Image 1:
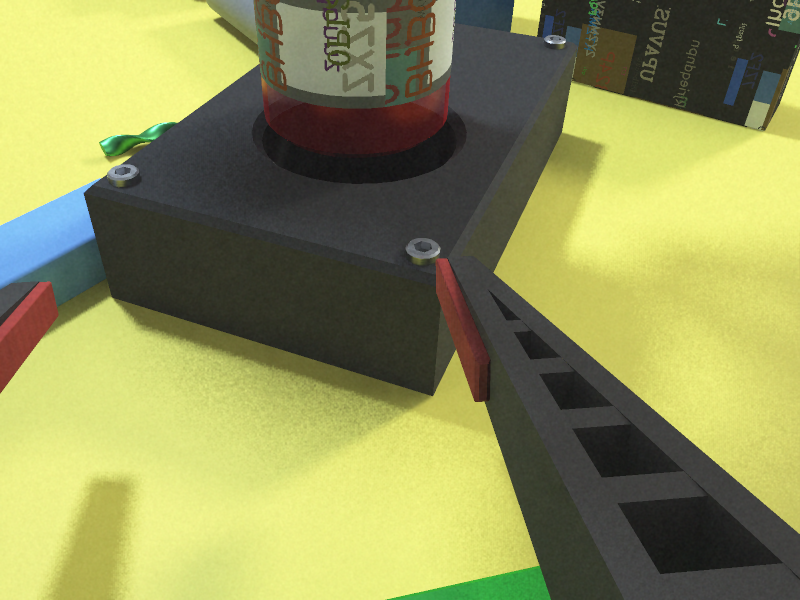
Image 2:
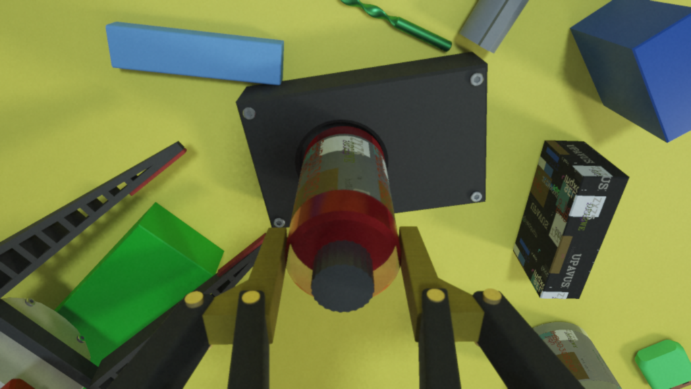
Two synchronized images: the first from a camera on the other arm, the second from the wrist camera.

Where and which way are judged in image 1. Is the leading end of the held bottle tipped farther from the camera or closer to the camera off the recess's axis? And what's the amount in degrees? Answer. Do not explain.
0.5 deg farther
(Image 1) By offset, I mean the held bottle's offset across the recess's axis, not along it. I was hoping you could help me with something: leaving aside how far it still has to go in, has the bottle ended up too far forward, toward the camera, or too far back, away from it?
back
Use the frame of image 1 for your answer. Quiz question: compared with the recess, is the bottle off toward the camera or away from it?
Away from it
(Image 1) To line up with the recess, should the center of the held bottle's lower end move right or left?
right
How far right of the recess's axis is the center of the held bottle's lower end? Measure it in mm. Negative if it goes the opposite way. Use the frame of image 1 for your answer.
-0.7
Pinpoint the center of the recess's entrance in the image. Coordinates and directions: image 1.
(359, 128)
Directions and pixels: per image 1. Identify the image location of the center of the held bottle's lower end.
(356, 117)
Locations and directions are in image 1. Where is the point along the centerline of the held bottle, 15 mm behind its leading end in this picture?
(355, 49)
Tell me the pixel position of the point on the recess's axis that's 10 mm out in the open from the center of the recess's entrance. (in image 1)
(359, 84)
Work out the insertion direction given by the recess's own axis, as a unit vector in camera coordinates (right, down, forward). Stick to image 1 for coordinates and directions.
[-0.03, 0.77, 0.63]
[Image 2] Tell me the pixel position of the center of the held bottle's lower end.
(344, 162)
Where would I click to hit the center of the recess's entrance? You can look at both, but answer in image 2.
(341, 164)
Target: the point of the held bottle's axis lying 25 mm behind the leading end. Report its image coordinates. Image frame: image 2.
(343, 187)
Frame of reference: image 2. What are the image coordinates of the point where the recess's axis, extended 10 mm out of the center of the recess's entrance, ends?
(341, 173)
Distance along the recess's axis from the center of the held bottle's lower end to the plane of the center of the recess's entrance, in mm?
1.7 mm
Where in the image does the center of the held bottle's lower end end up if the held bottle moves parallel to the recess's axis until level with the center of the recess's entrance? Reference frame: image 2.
(344, 161)
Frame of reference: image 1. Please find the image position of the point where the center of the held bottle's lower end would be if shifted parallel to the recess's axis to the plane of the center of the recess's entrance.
(356, 124)
